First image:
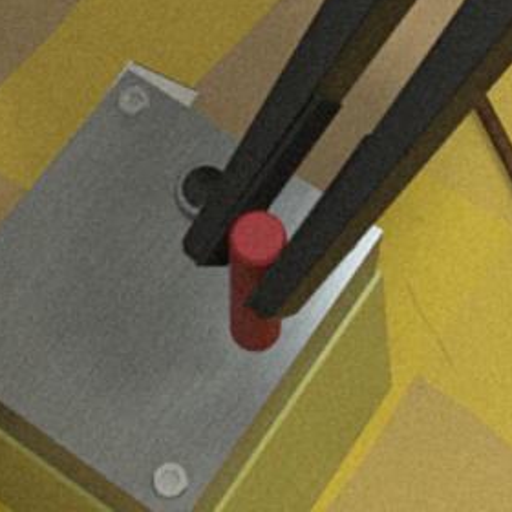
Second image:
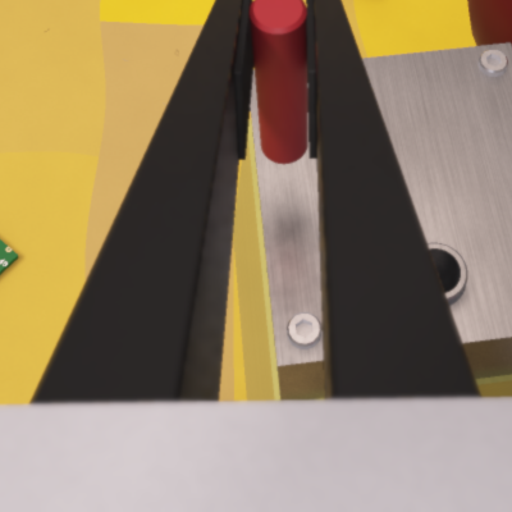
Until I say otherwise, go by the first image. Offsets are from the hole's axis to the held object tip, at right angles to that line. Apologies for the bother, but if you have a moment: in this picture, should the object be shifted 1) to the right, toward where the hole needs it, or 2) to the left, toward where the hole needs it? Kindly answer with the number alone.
2
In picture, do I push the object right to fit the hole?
No
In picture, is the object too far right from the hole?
Yes
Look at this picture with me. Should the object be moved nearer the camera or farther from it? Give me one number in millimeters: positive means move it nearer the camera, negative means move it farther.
-32 mm
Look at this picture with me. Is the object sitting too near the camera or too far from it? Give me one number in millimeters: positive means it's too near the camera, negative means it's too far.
+32 mm
